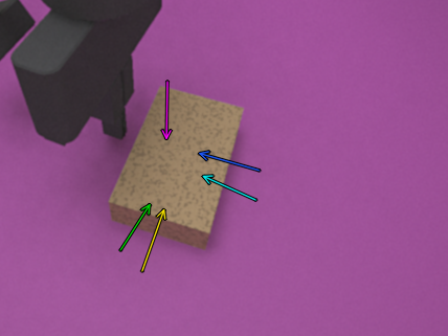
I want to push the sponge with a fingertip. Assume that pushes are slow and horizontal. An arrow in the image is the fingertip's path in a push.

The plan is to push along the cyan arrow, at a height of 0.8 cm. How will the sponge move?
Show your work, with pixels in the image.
The push goes from [255, 199] to [203, 176].
In the image, it goes mostly left.
The center of mass is at [180, 161].
The push's line passes through the center of mass.
Pushing left, through the center of mass, slides it with almost no turn.
Answer: It slides along with almost no turn.
